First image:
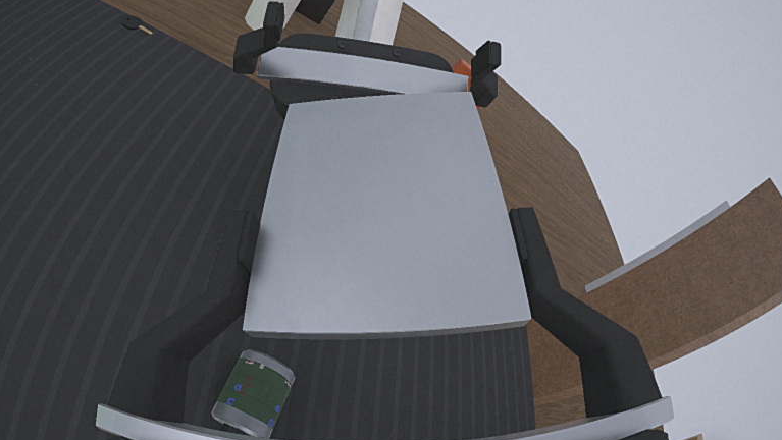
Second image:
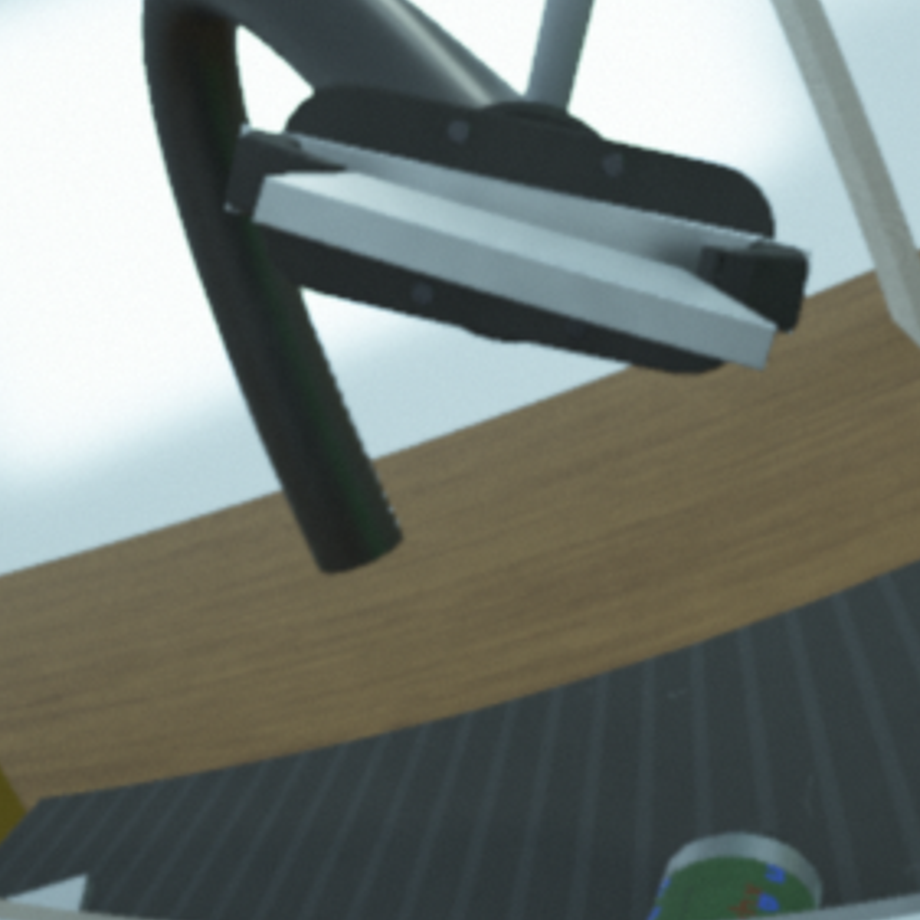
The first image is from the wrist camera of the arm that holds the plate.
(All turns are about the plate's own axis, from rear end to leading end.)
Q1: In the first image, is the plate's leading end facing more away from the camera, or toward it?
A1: Away

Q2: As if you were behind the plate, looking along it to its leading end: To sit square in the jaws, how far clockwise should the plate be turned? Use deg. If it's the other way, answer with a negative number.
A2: 4.1

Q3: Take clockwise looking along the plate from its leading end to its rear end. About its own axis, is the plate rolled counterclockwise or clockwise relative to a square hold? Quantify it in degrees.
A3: Clockwise, 4.1°
